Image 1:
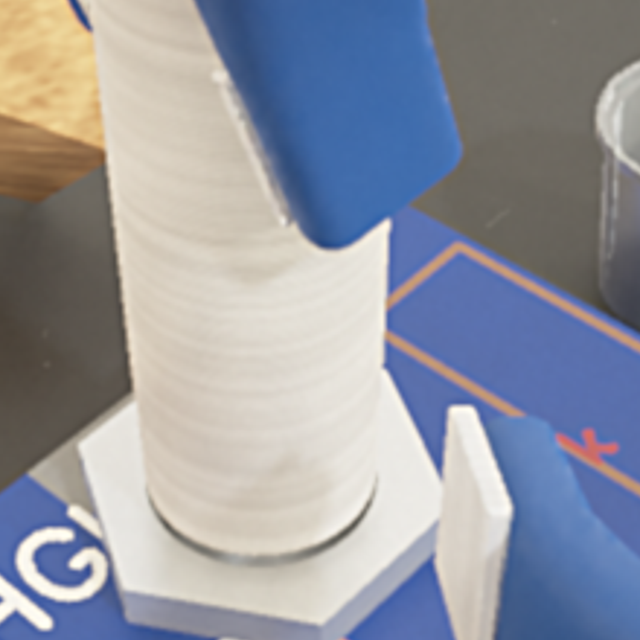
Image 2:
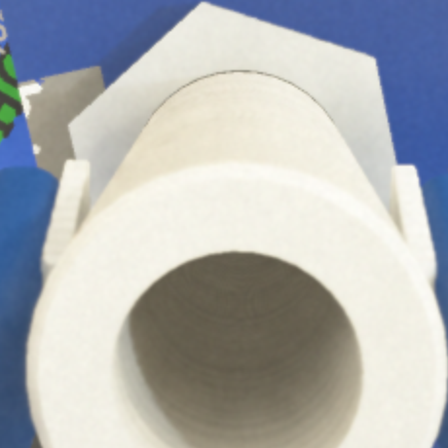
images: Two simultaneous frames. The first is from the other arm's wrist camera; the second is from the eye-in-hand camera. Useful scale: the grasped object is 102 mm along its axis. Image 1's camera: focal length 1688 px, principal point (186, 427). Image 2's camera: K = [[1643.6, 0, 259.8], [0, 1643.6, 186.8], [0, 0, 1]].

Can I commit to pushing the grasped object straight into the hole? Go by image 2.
Yes. It's lined up and straight, so push it straight in.
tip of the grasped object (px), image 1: (260, 462)
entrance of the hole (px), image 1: (261, 474)
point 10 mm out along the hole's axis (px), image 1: (259, 418)
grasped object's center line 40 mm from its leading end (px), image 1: (251, 208)
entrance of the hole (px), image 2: (240, 179)
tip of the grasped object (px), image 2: (240, 182)
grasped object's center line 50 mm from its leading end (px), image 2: (239, 246)
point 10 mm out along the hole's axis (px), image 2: (240, 189)
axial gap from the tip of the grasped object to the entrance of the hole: 0.0023 m
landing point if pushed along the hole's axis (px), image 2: (240, 179)
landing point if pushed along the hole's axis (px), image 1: (260, 474)
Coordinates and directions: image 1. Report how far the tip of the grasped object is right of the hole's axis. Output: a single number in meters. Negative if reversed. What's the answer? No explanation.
0.0000
